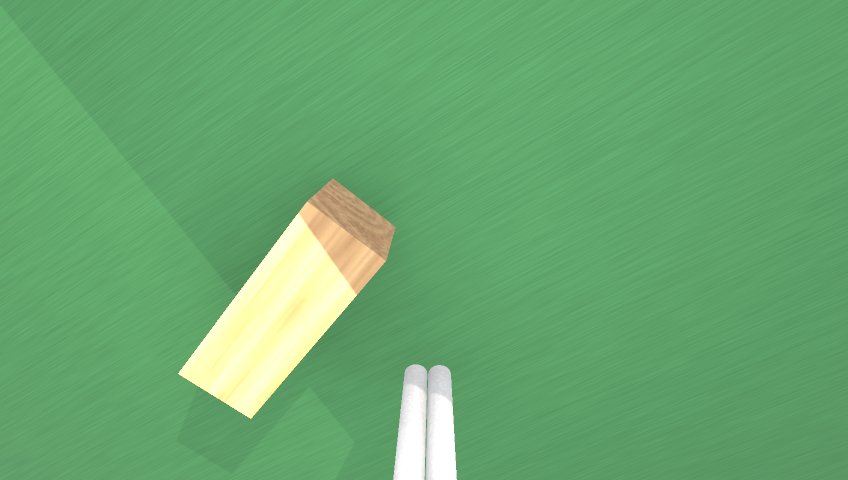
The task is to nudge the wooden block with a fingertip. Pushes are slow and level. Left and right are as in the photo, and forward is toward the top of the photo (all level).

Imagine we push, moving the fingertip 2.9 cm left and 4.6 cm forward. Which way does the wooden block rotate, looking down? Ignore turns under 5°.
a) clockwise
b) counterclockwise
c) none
b
